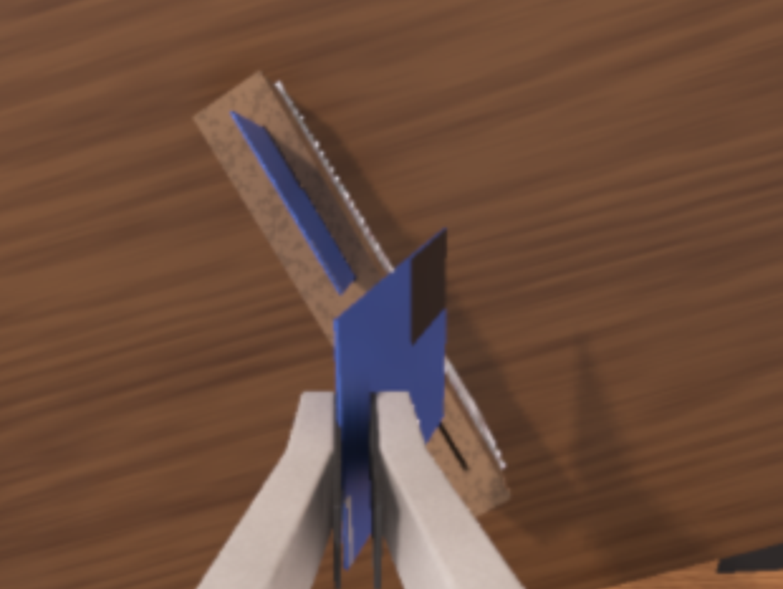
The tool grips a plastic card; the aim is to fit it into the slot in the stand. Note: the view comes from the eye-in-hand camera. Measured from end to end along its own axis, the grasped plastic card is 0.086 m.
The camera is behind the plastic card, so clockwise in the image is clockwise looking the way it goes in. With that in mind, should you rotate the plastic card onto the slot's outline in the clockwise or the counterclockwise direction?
Rotate it in the counterclockwise direction.
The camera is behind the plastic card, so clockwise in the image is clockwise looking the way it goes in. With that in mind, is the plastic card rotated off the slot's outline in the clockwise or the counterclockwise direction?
It's rotated off in the clockwise direction.
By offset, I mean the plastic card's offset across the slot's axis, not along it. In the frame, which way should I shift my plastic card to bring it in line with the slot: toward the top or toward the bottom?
bottom
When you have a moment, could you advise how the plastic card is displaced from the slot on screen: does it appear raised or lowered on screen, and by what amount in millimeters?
Raised, 30 mm
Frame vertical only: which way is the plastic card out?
Toward the top
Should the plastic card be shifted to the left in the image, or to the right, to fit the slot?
It should be shifted to the left.
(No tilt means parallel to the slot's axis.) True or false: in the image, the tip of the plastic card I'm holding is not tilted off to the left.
True
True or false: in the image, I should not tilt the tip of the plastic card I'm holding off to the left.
False
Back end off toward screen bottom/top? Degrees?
Toward screen bottom, 10°
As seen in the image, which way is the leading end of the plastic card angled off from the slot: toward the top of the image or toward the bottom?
top
